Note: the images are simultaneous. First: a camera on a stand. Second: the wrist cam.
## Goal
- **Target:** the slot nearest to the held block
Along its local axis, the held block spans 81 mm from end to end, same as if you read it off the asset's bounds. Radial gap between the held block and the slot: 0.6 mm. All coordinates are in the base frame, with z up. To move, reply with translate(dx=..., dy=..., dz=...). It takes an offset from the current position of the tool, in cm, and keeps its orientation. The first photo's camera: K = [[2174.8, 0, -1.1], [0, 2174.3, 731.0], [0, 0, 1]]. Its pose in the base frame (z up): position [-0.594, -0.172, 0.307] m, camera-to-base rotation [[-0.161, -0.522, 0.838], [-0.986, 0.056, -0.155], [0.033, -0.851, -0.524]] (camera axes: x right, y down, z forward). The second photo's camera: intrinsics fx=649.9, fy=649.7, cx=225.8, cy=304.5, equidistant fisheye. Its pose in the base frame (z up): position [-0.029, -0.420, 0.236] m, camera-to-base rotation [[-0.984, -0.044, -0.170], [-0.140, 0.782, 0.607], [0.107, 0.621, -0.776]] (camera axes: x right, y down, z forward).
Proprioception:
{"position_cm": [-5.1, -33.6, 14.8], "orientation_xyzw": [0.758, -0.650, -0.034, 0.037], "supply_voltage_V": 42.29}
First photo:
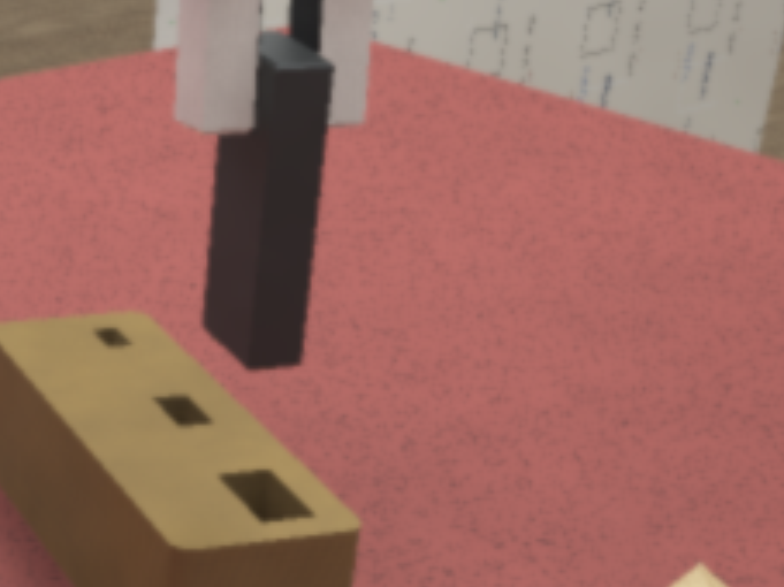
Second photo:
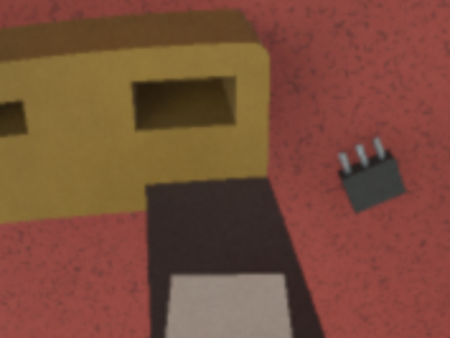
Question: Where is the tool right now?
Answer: [-5.1, -33.6, 14.8]
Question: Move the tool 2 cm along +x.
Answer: translate(dx=2.0, dy=0.0, dz=0.0)
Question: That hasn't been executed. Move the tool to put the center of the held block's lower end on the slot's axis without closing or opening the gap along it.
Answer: translate(dx=0.5, dy=-1.0, dz=0.0)
